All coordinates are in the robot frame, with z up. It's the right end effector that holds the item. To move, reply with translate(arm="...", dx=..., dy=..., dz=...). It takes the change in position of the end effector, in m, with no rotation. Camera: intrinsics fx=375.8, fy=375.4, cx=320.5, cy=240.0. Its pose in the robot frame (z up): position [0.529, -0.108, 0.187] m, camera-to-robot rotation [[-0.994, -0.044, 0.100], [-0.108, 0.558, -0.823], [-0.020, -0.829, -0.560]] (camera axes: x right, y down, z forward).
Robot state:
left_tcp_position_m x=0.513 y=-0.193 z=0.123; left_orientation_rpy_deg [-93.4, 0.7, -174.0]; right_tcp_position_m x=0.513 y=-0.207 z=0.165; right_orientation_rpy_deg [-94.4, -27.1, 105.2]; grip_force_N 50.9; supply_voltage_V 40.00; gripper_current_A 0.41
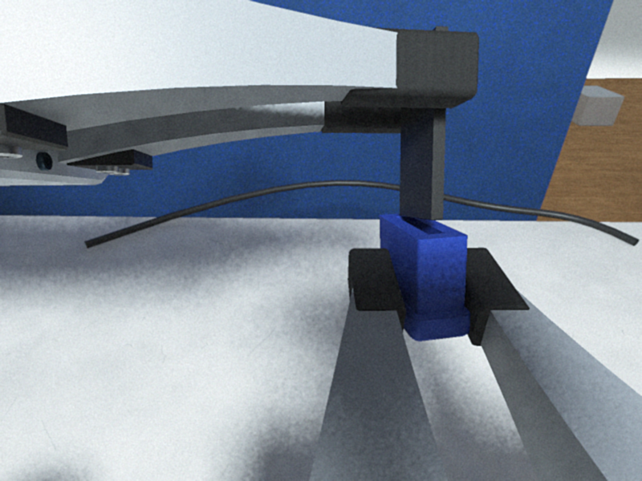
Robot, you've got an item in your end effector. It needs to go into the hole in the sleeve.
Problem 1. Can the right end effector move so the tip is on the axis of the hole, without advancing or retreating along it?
translate(arm="right", dx=0.000, dy=0.000, dz=0.000)
